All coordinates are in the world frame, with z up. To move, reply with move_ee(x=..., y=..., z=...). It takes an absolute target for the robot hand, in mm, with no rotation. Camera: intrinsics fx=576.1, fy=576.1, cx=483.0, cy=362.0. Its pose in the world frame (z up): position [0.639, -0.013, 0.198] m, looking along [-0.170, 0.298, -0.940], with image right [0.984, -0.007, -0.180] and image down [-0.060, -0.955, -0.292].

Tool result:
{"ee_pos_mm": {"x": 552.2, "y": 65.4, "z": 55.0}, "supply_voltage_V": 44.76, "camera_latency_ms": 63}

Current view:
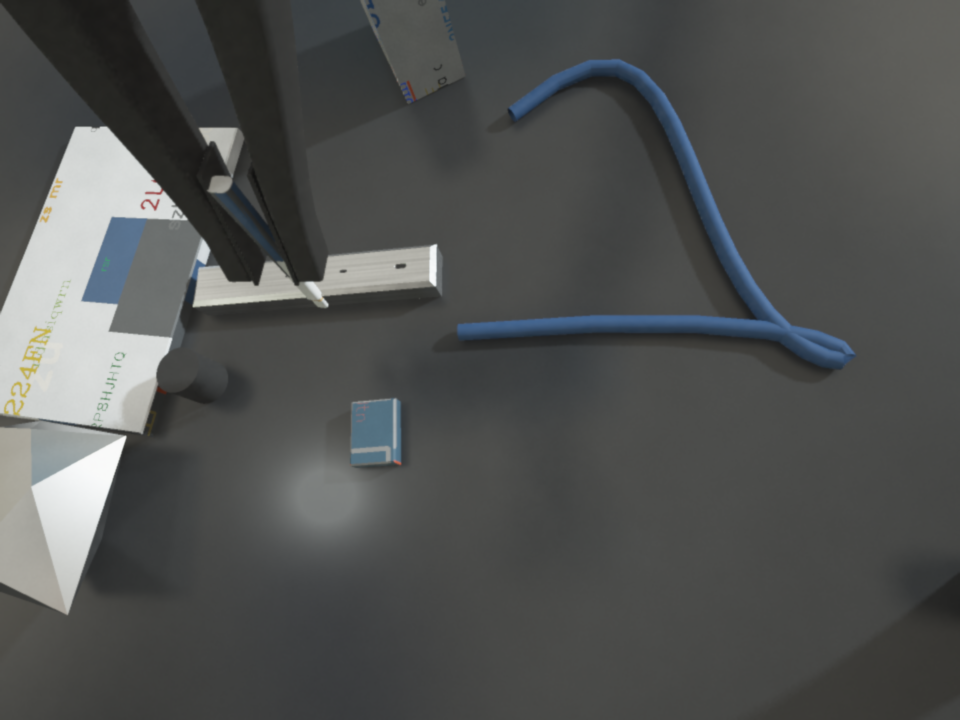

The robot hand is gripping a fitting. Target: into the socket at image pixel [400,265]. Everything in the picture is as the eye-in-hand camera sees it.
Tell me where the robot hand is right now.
{"x": 552.2, "y": 65.4, "z": 55.0}
